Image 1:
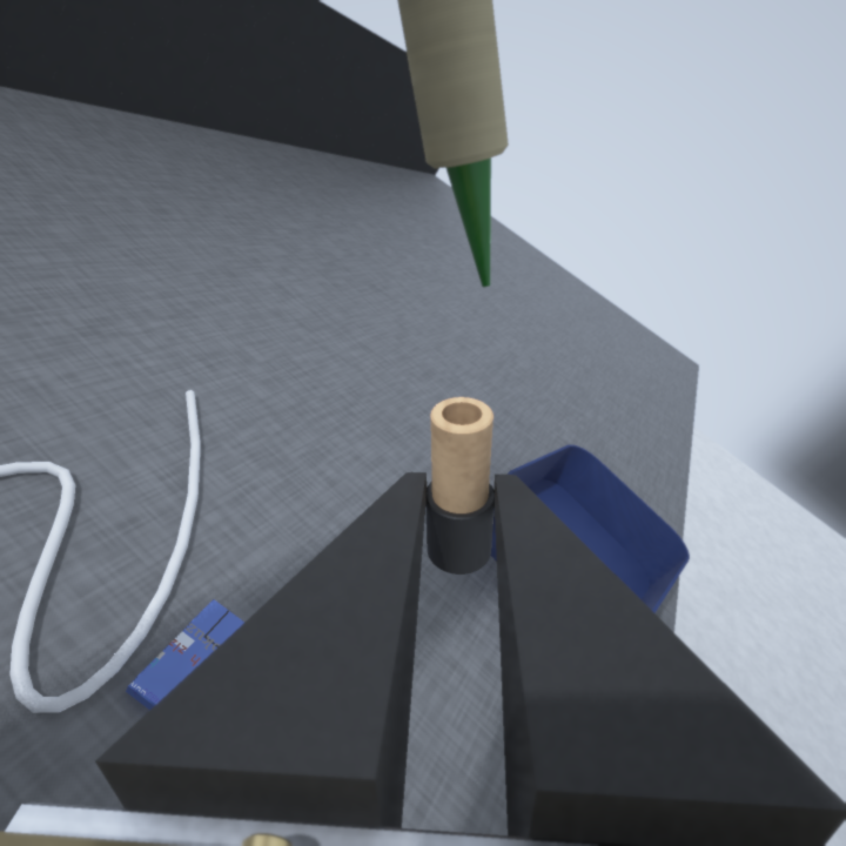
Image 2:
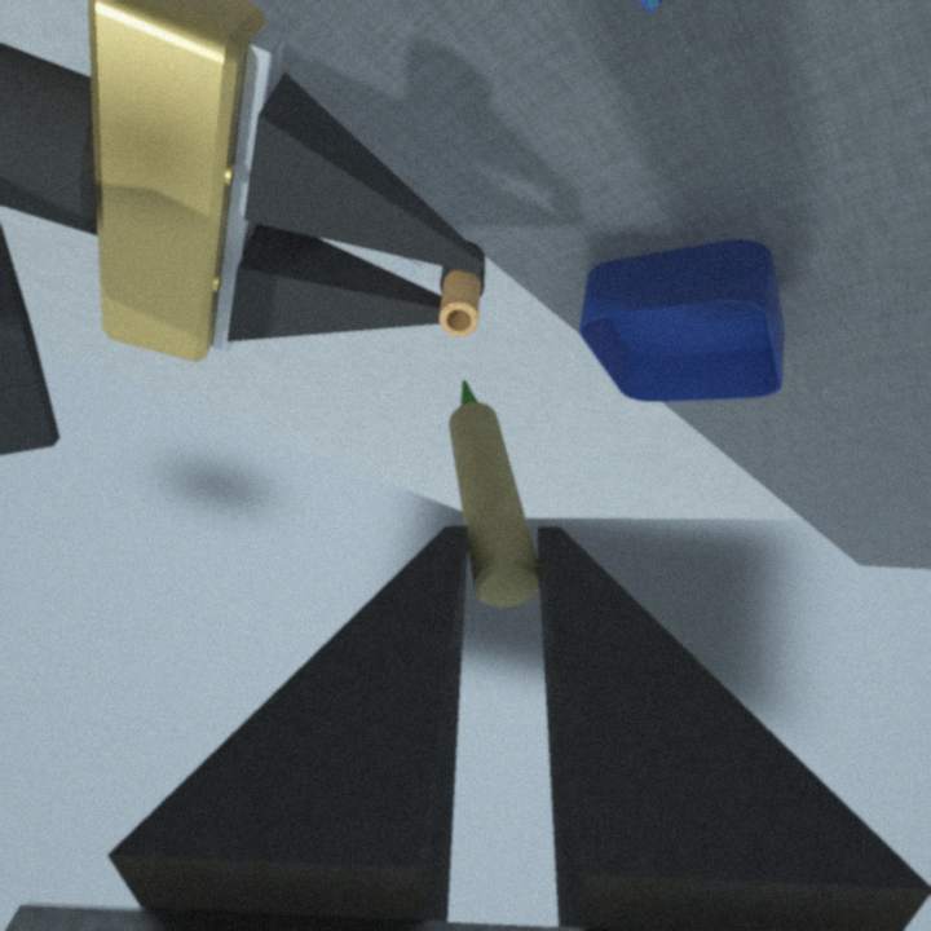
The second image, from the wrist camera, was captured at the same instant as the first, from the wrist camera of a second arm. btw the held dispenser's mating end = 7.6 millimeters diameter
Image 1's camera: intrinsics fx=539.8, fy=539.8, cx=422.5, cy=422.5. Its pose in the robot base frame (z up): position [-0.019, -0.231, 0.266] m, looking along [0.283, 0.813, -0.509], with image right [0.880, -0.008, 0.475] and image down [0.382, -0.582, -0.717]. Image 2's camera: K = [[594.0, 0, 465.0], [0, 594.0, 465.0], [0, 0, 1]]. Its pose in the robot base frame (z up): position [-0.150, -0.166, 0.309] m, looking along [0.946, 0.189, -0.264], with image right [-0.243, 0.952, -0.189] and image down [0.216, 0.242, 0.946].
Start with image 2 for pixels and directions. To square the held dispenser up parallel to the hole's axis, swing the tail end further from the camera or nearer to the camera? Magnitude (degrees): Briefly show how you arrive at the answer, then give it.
Tip at (464, 382)
50 mm back along its center line: (488, 493)
If it were straight, that would be at (454, 514)
The difference has a component of 20.5 px nearer to the camera
At about 2.85 px/mm, that's 20.5 / 2.85 = 7.2 mm
Its tail end leans asin(7.2 / 50) = 8° that way, so its tip points further from the camera
Final answer: 8° further
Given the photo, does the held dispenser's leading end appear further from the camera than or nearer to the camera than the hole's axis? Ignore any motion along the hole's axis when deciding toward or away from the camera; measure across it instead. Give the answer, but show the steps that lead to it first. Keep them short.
Image 2: tip at (464, 382), hole at (458, 320)
Image 1: tip at (486, 285), hole at (461, 413)
Let g be the gap along the axis, d the offset away from image 2's camera, and s the offset to the right in image 2
s ≈ 3.2 mm
In image 2 it looks 17.3 mm out along the axis: 0.53 g + 0.85 d - 0.01 s = 17.3
In image 1 it looks 22.8 mm out along the axis: 0.82 g + 0.18 d + 0.54 s = 22.8
Solving: g = 24.6 mm, d = 5.1 mm
Final answer: Further
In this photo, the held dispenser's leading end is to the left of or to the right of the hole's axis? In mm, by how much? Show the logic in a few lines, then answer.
Tip at (464, 382), hole at (458, 320)
Gap along the axis ≈ 24.5 mm
Pushed straight in, it lands at (467, 335)
Its miss has a component of 10.1 px to the right
Scale that way ≈ 3.15 px/mm
Offset = 10.1 / 3.15 = 3.2 mm
Final answer: 3.2 mm right
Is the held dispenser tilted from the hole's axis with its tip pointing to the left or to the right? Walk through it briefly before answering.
Tip at (464, 382)
50 mm back along its center line: (488, 493)
If it were straight, that would be at (454, 514)
The difference has a component of 31.1 px to the right
At about 4.35 px/mm, that's 31.1 / 4.35 = 7.1 mm
Its tail end leans asin(7.1 / 50) = 8° that way, so its tip points to the left
Final answer: Left
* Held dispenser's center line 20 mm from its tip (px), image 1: (468, 163)
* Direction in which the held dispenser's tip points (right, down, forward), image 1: [0.20, 0.85, 0.48]
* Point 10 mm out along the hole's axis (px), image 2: (457, 338)
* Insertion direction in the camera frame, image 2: [0.04, -0.71, 0.70]
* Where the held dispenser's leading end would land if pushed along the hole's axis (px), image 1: (480, 400)
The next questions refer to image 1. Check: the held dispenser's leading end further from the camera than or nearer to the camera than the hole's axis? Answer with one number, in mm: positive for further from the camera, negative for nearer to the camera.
4.7
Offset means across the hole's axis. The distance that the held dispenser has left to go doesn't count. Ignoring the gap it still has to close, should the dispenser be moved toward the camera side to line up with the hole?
Yes
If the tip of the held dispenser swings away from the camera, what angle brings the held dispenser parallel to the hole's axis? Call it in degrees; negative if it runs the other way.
5
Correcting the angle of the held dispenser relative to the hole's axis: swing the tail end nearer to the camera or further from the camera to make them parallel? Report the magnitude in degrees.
5° nearer
